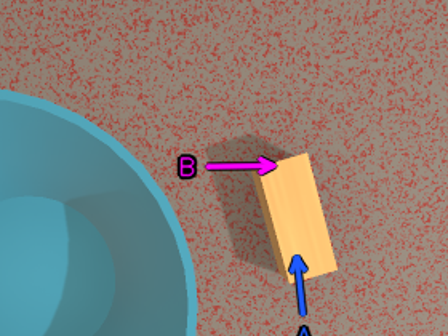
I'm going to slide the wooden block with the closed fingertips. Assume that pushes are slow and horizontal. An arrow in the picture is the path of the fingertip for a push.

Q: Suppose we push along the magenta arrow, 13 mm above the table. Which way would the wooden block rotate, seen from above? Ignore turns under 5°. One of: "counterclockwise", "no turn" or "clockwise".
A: clockwise
